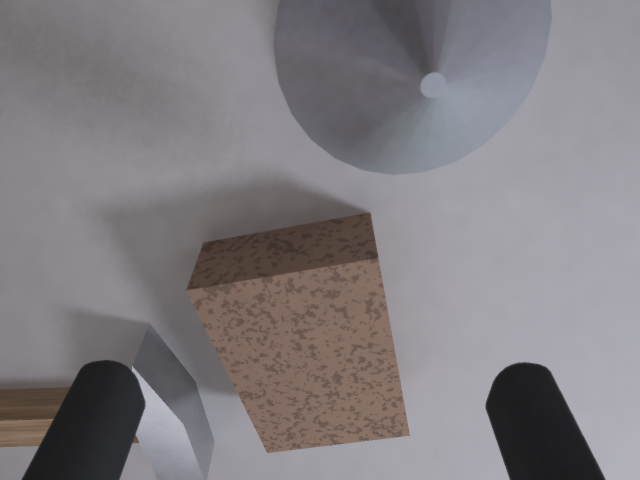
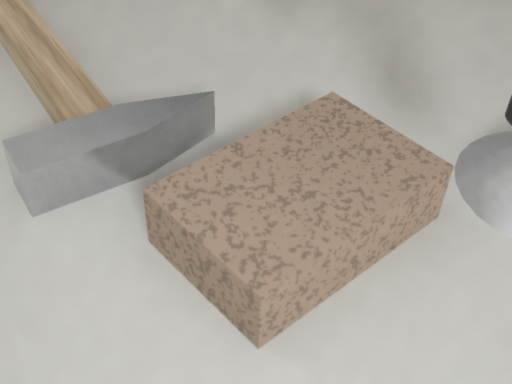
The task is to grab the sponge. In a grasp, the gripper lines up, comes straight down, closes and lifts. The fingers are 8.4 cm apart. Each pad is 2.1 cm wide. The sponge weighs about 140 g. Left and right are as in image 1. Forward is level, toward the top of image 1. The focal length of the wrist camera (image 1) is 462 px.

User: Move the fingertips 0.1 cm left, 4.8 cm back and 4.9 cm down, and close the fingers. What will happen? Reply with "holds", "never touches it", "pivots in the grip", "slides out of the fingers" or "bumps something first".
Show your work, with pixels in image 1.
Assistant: Open fingertips: (206, 361) and (421, 362)
Their height above the table: 2.2 cm
Way in: clear.
The fingers overlap it by 0.5 cm from their tips.
Width at the pads: 6.6 cm
Once gripped, the pads press on it about 10° from head-on.
Weight: about 140 g
Center of mass: (313, 345), 0.0 cm horizontally from the middle of where it's gripped
The pads can hold that.
Answer: holds

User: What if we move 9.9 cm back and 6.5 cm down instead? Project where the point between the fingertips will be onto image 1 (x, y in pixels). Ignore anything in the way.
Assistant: (317, 406)

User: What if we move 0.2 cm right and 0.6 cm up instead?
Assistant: (325, 406)

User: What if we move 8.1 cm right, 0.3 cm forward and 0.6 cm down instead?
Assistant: (637, 356)
